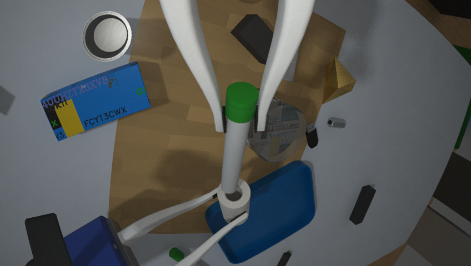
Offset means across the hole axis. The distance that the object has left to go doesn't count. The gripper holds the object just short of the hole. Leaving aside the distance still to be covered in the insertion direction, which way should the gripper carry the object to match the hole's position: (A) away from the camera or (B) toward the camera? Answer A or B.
B

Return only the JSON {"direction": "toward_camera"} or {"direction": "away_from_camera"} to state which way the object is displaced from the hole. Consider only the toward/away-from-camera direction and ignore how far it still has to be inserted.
{"direction": "away_from_camera"}

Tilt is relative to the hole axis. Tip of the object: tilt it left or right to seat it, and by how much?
Right by 7°

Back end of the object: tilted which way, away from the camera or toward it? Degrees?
Away from the camera, 4°

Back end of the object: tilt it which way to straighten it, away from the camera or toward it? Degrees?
Toward the camera, 4°

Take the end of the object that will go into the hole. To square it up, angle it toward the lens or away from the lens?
Away from the lens

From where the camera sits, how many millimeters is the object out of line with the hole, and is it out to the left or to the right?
3.6 mm, to the left

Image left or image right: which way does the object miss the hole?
Image left
